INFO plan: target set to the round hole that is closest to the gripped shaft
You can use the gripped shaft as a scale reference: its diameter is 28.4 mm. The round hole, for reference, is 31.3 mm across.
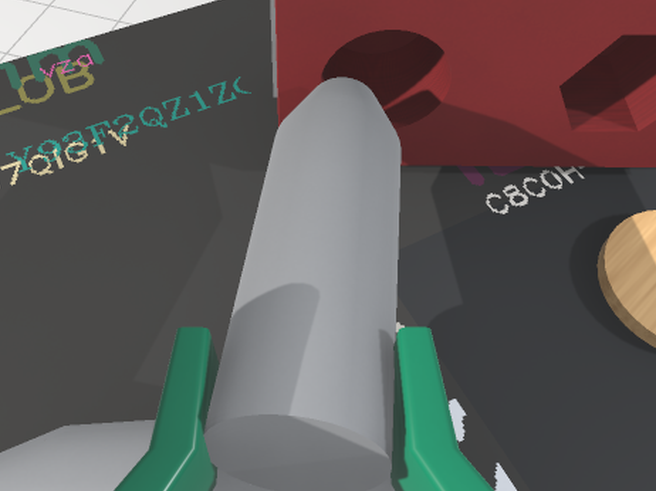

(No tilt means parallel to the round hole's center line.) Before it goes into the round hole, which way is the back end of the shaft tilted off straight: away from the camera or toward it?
The back end is tilted 9° toward the camera.

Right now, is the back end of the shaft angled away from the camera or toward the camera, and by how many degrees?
Toward the camera, 9 degrees

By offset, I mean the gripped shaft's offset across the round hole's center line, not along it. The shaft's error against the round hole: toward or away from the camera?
Away

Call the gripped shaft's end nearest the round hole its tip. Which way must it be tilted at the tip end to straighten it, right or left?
left

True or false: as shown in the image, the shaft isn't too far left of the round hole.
False

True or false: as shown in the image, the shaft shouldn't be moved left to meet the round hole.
True
